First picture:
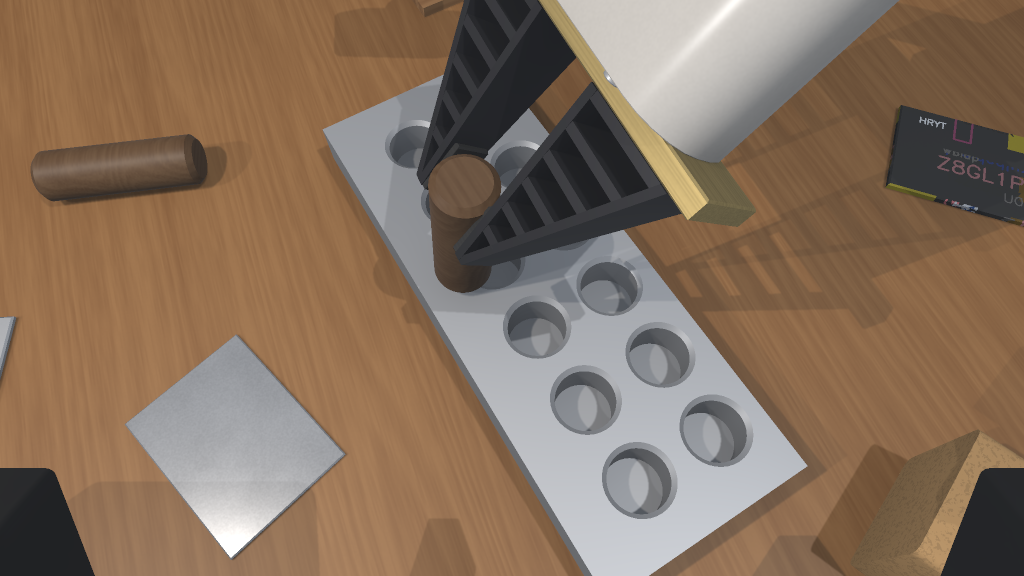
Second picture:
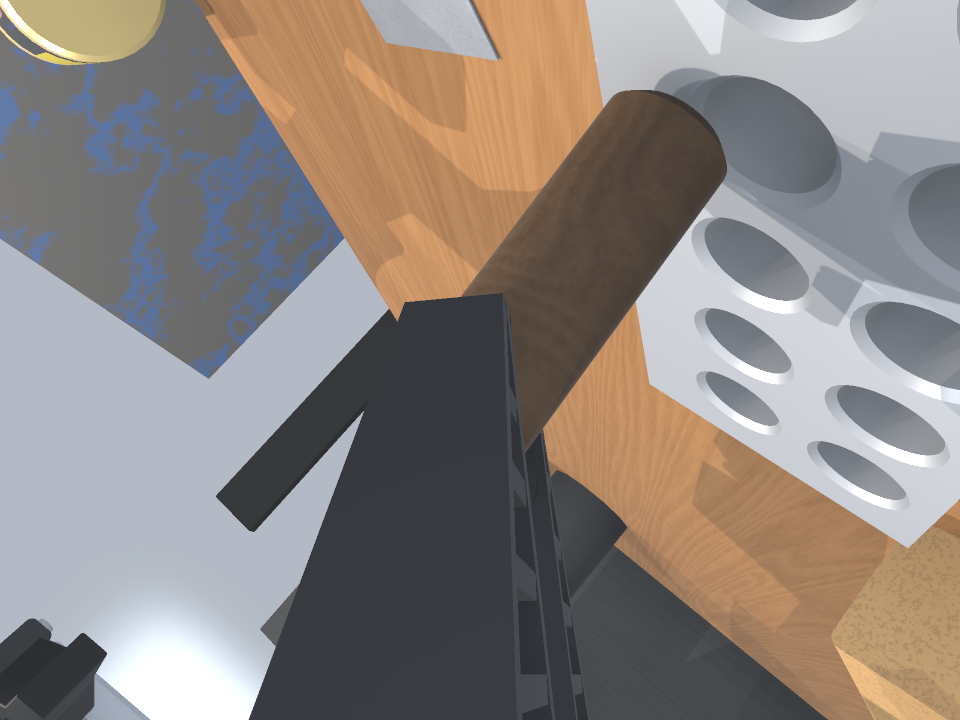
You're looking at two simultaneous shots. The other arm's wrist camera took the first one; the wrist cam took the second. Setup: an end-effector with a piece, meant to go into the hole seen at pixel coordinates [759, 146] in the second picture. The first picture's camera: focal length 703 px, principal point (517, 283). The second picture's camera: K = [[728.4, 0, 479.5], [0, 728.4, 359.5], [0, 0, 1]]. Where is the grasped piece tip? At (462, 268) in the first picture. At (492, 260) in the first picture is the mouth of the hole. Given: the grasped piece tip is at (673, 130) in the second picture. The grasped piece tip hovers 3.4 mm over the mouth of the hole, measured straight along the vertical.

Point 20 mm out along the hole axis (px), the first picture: (490, 230)
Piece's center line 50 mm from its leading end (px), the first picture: (464, 196)
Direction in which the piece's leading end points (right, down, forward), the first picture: [-0.08, 0.36, 0.93]
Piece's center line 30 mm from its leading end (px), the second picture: (544, 304)
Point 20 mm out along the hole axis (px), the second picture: (667, 255)
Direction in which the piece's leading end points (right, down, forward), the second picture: [0.60, -0.80, 0.09]
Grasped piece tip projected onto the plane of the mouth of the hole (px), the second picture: (688, 113)
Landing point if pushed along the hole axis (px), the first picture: (463, 273)
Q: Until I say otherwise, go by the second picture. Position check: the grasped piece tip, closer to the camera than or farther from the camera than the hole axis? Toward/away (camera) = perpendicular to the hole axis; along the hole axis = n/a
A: Farther
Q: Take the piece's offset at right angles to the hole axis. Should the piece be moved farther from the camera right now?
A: No
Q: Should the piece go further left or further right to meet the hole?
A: right
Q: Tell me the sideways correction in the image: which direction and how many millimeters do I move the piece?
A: Right, 10 mm
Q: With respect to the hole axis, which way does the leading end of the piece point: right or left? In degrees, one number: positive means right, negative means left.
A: -4
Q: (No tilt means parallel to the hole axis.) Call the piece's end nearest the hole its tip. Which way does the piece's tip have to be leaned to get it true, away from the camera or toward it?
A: Away
